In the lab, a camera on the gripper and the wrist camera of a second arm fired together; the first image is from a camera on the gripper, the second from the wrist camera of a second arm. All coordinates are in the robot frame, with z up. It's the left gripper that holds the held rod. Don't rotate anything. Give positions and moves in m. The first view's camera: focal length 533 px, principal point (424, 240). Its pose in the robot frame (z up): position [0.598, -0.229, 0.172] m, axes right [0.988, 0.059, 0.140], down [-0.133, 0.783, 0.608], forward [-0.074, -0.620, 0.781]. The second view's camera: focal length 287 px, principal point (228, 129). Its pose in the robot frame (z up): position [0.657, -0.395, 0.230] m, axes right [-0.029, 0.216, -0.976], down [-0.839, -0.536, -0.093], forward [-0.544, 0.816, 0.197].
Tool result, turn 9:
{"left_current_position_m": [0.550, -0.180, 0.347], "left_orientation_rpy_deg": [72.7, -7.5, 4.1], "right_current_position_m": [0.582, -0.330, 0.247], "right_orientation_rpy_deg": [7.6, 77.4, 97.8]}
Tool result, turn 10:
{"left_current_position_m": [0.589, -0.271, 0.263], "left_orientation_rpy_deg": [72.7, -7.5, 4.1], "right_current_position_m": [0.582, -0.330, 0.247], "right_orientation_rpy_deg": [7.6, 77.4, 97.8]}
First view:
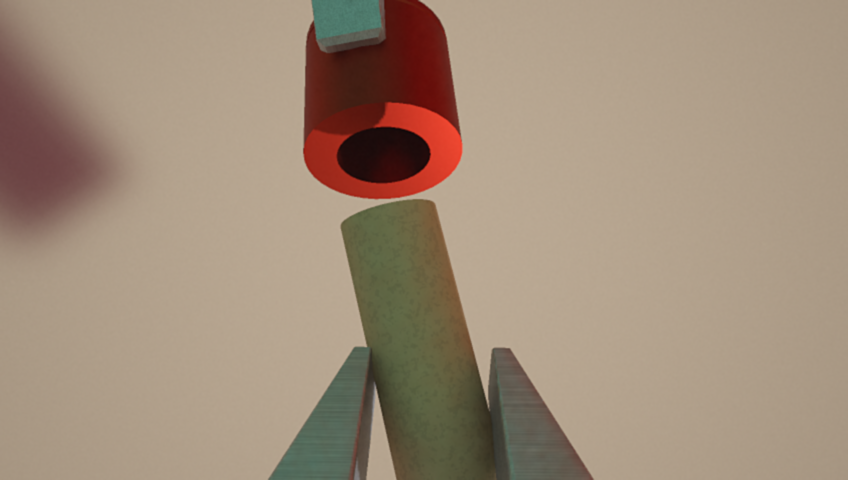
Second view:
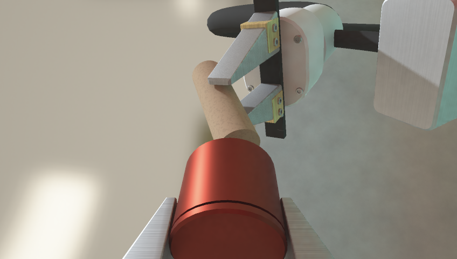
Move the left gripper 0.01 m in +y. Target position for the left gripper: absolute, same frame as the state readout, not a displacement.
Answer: [0.589, -0.261, 0.263]
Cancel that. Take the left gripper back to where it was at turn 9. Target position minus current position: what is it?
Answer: [-0.039, 0.091, 0.084]
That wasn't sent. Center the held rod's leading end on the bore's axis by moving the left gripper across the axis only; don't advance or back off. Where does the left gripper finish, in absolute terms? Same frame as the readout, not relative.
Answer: [0.588, -0.272, 0.267]
